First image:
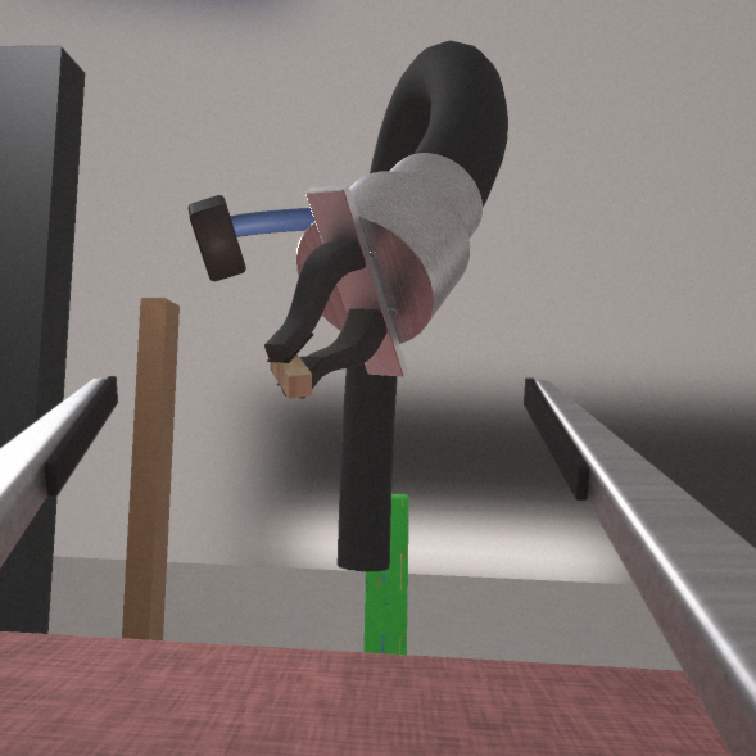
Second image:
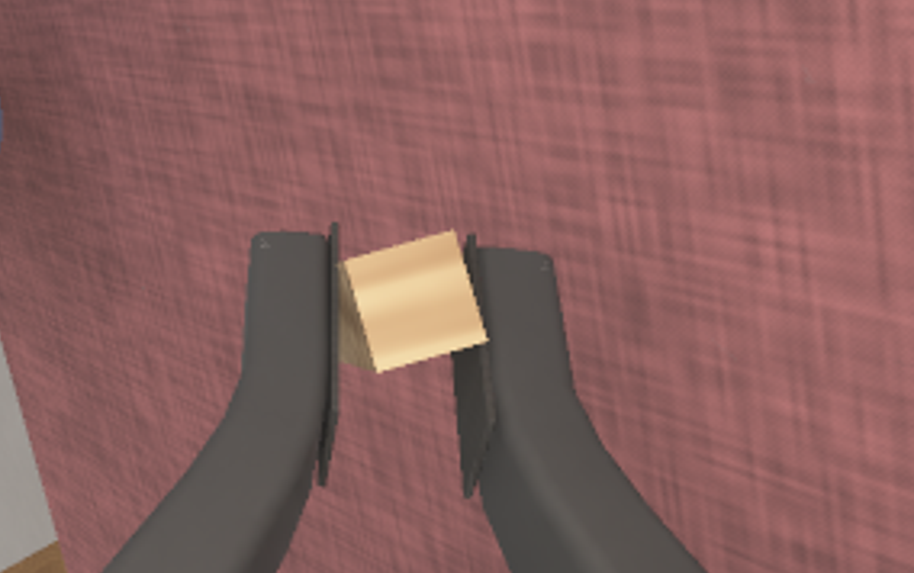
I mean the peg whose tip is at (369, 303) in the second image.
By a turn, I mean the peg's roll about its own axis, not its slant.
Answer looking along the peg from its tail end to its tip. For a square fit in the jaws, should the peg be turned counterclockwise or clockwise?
clockwise
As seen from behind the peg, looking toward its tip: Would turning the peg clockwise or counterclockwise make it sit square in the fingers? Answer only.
clockwise
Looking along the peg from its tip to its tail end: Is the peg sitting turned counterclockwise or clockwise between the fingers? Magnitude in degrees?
20 deg clockwise
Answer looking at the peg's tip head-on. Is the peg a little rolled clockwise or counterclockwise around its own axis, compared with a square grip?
clockwise
